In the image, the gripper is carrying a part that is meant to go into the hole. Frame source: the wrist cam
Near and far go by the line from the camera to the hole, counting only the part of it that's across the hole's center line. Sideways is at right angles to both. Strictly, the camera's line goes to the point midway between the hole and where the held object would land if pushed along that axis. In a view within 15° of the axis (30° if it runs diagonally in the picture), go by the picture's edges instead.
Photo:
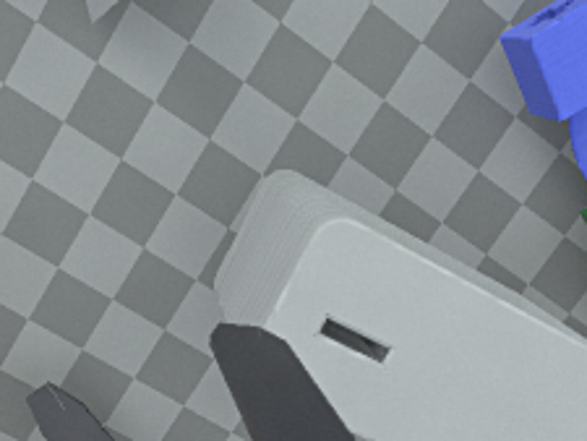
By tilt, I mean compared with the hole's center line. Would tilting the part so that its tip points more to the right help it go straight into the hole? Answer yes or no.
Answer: yes
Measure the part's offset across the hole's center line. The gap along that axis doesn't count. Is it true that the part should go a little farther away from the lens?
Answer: Yes
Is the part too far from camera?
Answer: No
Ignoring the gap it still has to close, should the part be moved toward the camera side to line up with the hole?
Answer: No
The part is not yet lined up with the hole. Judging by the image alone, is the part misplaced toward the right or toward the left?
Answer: Toward the left
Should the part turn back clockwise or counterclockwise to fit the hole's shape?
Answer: clockwise
